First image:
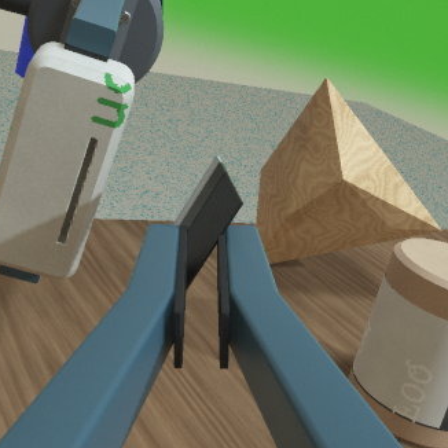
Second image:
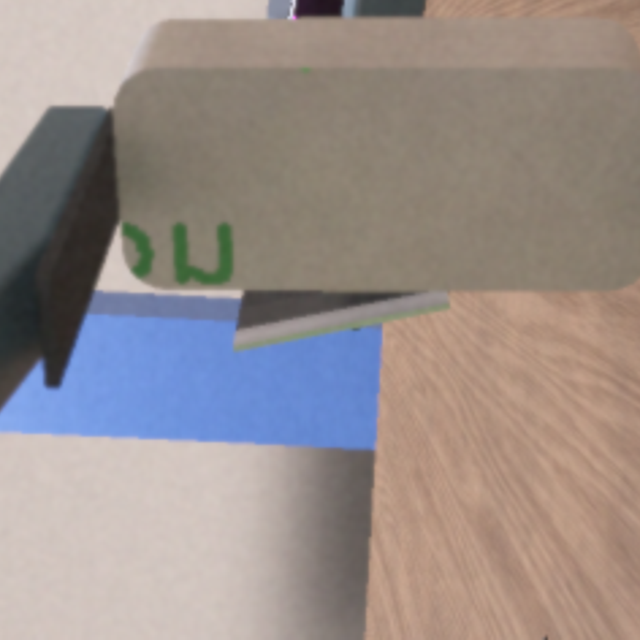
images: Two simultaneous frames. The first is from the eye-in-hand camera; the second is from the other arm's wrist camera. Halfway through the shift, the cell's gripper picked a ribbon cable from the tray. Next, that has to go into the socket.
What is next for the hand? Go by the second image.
Swing the ribbon cable's back end 5° towards the camera, pivoting on its leading end. Turn it 12° counterclockwise, as seen from its back end. Move the ribbon cable 7.0 mm right and 24.2 mm towards the camera. Then push it straight in.
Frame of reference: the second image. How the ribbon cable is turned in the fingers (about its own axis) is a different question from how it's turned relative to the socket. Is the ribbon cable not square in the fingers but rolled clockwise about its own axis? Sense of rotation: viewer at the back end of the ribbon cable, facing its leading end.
yes
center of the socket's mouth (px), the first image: [77, 192]
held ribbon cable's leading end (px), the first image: [187, 204]
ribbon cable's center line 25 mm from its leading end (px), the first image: [205, 256]
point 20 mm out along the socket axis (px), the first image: [69, 229]
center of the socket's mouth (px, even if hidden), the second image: [404, 170]
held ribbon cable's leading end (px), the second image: [341, 327]
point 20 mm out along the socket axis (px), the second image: [402, 98]
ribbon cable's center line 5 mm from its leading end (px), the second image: [341, 308]
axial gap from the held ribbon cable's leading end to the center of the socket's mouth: 6.4 mm
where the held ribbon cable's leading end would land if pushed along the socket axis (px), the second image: [339, 358]
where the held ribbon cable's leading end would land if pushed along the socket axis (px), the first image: [185, 193]
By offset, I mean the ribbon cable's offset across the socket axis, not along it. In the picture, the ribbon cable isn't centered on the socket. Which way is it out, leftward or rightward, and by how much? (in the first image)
Rightward, 25.2 mm
